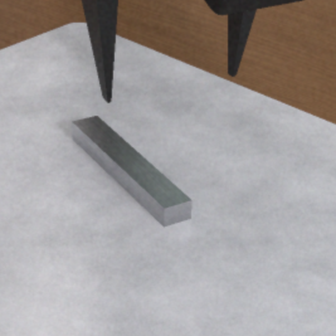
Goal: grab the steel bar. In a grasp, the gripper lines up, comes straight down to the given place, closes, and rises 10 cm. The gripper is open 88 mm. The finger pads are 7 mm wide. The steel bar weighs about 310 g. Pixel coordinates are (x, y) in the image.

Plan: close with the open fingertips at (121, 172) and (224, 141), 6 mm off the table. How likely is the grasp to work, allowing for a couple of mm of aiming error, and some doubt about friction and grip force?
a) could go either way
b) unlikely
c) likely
b
